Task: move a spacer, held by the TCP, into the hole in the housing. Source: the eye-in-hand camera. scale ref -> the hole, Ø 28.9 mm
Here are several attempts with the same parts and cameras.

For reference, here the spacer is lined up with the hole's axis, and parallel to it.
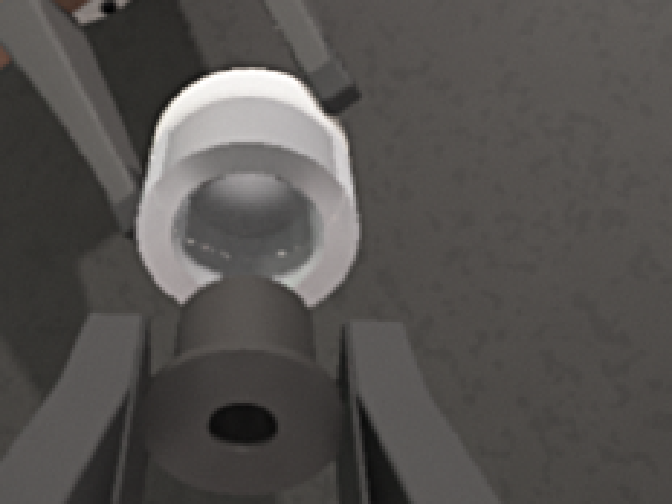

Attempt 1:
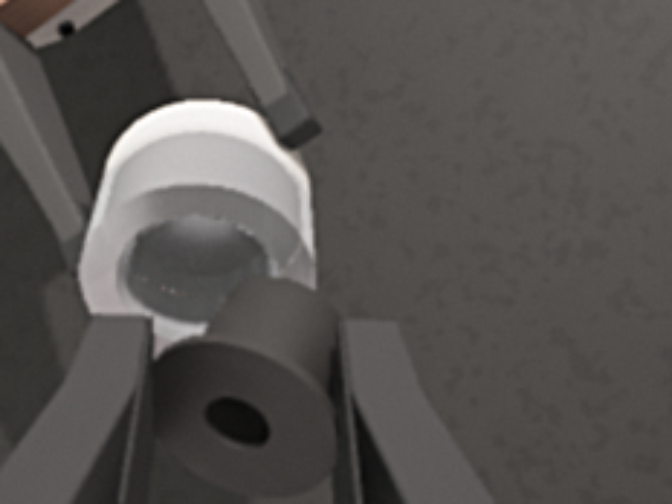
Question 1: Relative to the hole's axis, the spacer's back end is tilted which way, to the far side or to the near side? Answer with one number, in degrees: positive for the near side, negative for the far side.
0
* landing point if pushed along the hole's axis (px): (281, 280)

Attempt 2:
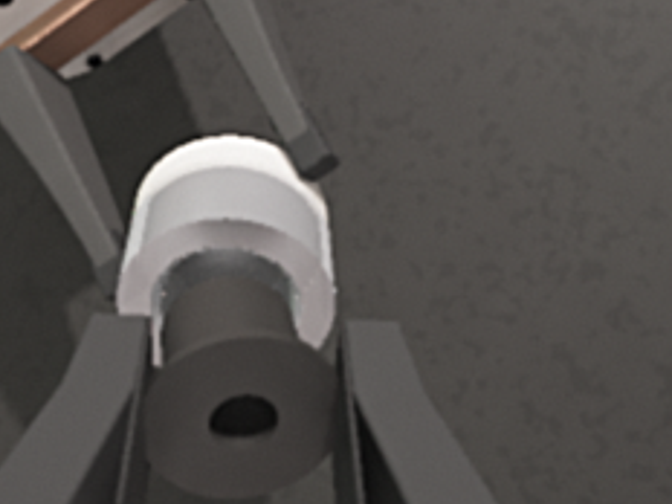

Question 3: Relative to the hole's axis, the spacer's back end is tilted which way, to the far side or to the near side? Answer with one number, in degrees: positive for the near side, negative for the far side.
6
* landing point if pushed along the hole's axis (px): (231, 258)

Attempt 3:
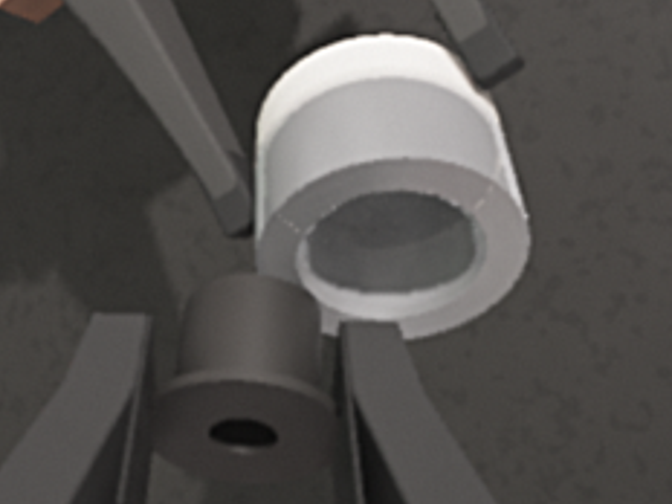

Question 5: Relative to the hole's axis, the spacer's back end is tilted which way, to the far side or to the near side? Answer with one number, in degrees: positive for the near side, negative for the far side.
-2
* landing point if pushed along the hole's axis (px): (253, 311)

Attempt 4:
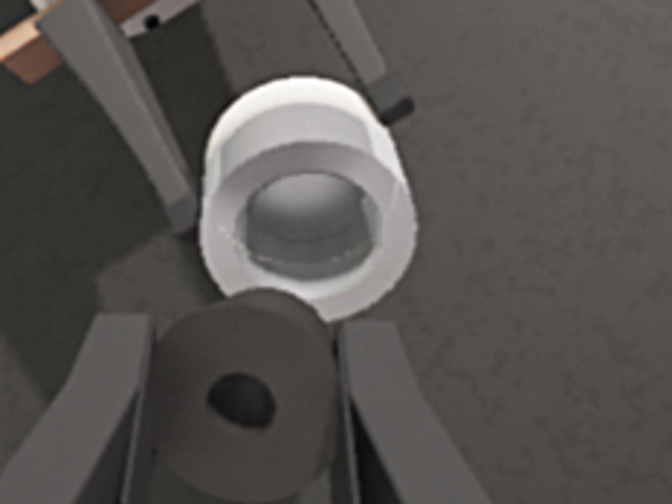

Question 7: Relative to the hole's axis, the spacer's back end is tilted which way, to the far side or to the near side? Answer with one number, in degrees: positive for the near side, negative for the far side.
19
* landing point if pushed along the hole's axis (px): (262, 252)

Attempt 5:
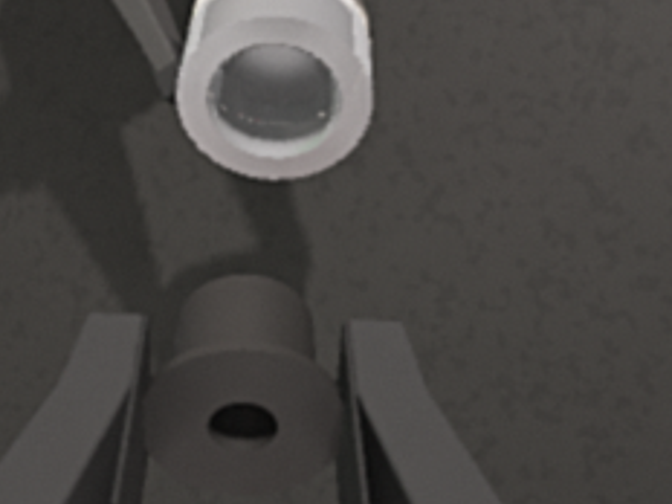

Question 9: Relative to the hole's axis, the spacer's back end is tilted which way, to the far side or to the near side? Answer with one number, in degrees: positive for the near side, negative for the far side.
7
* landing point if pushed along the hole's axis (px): (264, 114)
